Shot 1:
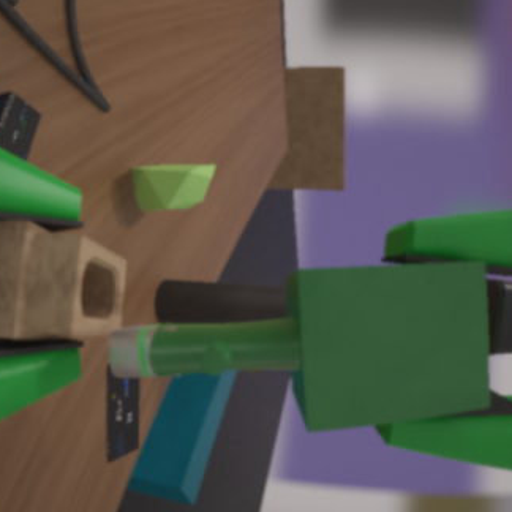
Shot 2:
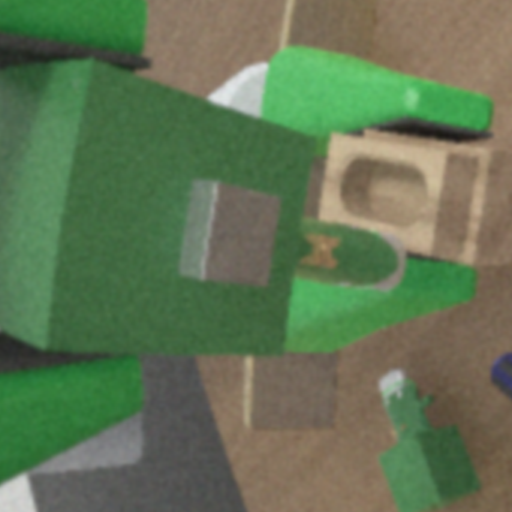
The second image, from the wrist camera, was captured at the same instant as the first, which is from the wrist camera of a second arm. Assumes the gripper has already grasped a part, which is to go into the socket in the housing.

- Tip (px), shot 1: [123, 350]
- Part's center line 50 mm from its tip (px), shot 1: [400, 334]
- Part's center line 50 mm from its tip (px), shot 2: [73, 206]
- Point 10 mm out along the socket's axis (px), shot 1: [155, 296]
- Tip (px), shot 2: [364, 258]

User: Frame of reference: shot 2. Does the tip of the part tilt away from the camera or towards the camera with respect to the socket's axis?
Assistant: Away

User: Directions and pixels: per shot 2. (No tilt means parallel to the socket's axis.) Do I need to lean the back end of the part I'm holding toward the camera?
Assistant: No.
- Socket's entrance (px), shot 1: [102, 292]
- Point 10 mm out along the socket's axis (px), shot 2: [334, 188]
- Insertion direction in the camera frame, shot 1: [-0.99, -0.07, -0.14]
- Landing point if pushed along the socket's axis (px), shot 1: [103, 348]
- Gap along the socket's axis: 4 mm

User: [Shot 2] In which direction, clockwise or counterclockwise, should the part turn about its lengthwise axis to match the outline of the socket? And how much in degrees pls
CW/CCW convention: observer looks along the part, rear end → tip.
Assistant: Clockwise, 5 deg

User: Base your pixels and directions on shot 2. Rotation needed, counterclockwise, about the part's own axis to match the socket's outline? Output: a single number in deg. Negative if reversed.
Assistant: -5

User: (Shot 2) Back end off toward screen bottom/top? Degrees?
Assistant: Toward screen top, 7°

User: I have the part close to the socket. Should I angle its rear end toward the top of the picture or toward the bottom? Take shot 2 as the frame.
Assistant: Bottom

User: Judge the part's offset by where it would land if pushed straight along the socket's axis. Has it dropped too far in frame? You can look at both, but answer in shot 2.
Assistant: Yes
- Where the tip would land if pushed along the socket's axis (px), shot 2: [380, 258]
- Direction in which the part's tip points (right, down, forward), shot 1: [-0.98, 0.05, -0.17]
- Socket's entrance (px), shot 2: [378, 191]
